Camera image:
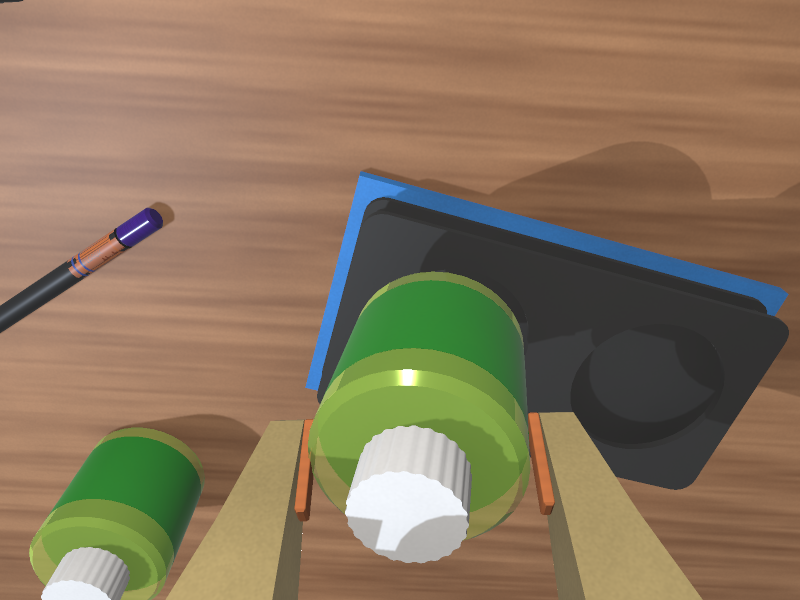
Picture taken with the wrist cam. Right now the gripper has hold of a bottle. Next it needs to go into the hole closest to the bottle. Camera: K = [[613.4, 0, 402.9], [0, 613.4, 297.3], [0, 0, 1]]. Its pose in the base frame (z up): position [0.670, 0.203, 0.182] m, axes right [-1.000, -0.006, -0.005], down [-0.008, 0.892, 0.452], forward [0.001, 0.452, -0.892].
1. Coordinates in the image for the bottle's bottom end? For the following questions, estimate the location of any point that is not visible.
(438, 345)

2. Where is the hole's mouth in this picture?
(449, 341)

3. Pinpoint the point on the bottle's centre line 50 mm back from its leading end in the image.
(412, 483)

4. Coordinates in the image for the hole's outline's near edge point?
(442, 269)

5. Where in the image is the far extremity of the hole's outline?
(456, 404)

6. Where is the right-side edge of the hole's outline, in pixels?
(529, 333)

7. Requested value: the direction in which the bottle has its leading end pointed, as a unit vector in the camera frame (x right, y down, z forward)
[0.15, -0.45, 0.88]

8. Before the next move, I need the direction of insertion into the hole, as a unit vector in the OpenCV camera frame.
[0.00, -0.45, 0.89]

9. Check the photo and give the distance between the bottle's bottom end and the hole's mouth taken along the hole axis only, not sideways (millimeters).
26.0 mm

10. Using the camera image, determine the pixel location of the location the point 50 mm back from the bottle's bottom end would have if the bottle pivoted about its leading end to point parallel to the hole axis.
(450, 485)

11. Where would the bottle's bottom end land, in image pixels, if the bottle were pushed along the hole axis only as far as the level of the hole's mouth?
(434, 299)

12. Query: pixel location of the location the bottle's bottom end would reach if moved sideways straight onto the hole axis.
(455, 391)

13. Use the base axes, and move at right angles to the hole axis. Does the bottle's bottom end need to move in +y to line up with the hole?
Yes

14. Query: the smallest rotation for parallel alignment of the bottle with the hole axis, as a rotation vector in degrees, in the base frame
[0, -8, 0]

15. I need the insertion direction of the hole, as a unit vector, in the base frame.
[0.00, 0.00, -1.00]

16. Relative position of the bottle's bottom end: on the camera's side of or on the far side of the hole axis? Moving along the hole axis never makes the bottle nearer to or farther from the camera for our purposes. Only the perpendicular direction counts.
Camera's side

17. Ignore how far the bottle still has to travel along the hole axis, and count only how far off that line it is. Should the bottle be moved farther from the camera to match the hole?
Yes

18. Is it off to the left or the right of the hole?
left

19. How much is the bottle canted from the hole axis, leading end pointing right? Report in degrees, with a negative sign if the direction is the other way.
8

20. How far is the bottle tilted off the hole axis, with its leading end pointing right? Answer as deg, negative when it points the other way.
8

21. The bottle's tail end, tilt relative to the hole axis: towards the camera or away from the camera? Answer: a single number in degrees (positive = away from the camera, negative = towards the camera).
-1

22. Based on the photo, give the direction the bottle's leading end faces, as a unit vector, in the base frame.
[-0.14, 0.00, -0.99]

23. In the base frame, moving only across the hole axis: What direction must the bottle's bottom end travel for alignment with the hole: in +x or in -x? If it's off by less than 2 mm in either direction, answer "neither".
-x
